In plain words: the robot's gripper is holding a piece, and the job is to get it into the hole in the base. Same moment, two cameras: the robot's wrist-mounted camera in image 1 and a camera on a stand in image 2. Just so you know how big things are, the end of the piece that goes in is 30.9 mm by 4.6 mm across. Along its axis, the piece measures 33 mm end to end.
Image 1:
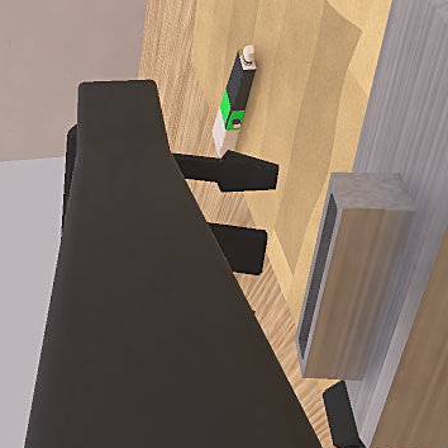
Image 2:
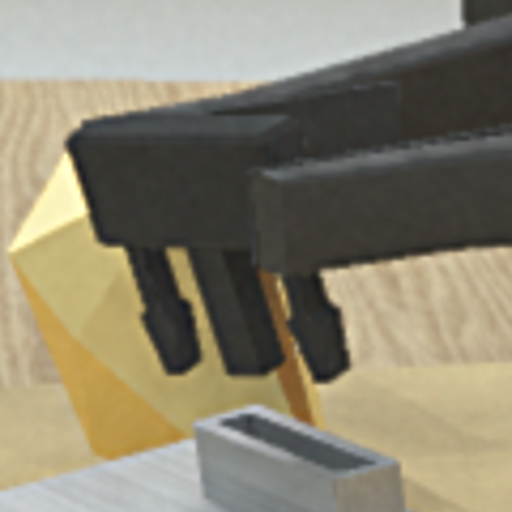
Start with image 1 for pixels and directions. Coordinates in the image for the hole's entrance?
(316, 281)
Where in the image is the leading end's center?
(265, 253)
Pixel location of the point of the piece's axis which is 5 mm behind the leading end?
(232, 248)
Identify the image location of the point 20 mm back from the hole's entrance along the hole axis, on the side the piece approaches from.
(188, 277)
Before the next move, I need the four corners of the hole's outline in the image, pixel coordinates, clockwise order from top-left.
(331, 189), (337, 210), (302, 361), (298, 339)
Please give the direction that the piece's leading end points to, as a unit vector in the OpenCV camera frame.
[0.95, 0.15, -0.27]
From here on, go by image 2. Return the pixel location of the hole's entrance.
(293, 441)
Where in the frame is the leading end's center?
(257, 371)
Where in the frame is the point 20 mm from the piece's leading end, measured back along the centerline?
(208, 221)
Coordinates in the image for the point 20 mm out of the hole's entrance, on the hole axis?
(270, 282)
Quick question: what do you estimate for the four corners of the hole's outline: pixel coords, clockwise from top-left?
(213, 422), (250, 411), (377, 462), (339, 473)
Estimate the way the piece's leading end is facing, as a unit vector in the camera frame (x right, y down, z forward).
[0.32, 0.93, 0.20]
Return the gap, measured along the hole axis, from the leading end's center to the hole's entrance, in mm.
8.3
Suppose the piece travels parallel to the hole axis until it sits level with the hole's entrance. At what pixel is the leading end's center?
(267, 436)
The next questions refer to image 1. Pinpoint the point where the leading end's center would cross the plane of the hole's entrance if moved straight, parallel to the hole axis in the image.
(319, 254)
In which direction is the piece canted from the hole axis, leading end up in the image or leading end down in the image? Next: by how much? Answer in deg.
7 degrees down
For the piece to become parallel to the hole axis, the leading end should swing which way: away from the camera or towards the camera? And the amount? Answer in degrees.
8 degrees away
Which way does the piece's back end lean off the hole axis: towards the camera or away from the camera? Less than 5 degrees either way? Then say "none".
Away
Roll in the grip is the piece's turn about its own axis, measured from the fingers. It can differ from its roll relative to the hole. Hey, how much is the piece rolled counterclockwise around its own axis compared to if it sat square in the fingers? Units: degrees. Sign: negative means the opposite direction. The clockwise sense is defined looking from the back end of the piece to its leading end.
19
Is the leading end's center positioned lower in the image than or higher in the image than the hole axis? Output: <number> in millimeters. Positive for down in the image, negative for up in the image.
-4.2
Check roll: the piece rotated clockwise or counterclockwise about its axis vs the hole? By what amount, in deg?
19 degrees counterclockwise
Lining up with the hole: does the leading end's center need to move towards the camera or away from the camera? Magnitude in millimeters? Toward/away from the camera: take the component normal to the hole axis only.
2.0 mm away
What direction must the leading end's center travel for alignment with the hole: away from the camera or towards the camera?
Away
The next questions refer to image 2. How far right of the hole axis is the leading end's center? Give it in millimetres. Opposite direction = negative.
-3.1
